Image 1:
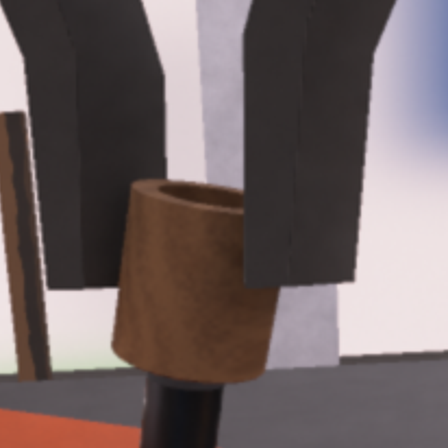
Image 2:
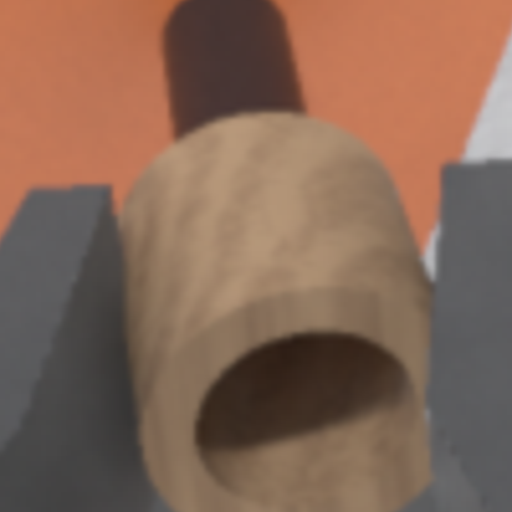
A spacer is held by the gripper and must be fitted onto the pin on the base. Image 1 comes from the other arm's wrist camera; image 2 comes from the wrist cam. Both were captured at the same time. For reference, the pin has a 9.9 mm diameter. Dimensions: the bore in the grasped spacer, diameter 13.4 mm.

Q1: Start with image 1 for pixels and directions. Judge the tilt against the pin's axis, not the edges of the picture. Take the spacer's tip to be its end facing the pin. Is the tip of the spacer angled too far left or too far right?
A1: Too far left
